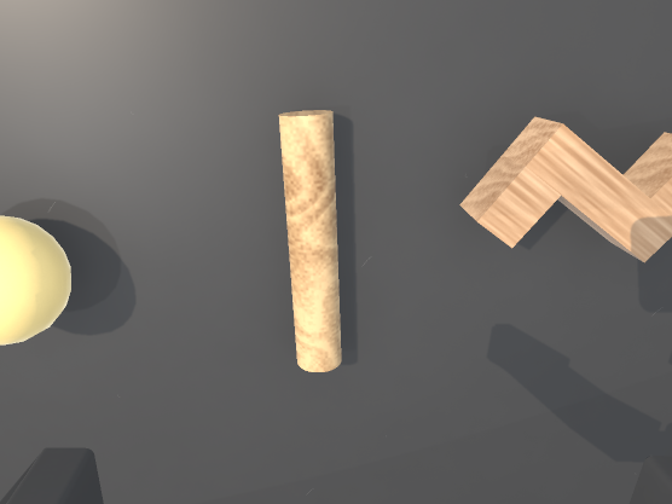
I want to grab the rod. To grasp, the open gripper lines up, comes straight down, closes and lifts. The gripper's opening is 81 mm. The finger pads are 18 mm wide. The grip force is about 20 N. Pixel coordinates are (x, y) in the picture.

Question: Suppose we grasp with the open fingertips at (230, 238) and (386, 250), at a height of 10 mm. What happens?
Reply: It's held firmly, and lifts cleanly.
